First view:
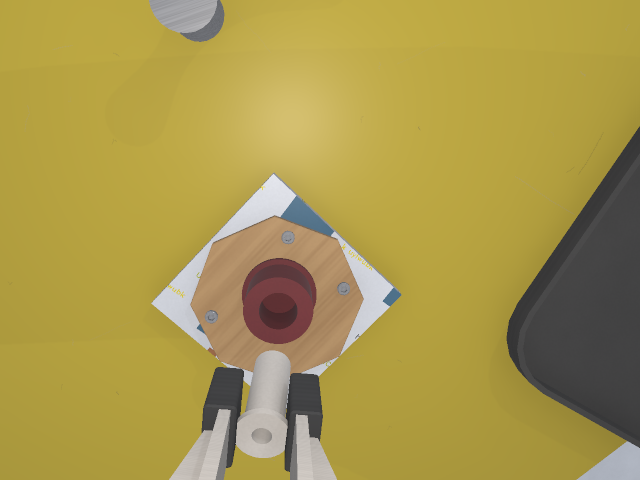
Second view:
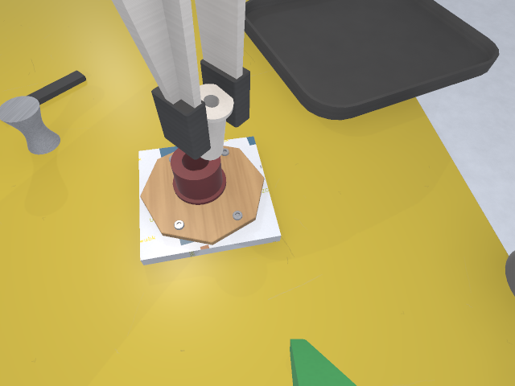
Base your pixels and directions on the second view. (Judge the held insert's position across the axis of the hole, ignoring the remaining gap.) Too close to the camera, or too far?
Too close.
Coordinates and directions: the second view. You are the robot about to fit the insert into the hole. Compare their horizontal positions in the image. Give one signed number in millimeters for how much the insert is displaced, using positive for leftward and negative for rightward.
-7.3 mm
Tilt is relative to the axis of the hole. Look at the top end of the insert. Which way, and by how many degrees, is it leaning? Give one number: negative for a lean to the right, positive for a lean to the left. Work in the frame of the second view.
-5°
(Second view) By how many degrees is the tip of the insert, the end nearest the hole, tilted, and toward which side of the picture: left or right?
5° to the left
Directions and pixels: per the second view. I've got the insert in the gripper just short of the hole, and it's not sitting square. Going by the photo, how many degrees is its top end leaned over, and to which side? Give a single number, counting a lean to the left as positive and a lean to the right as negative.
-5°
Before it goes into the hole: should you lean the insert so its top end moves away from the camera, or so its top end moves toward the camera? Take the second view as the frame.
away
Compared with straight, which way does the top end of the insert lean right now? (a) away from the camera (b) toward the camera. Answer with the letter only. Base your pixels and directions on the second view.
b
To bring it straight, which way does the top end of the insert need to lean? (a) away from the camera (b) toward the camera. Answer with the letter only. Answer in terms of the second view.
a
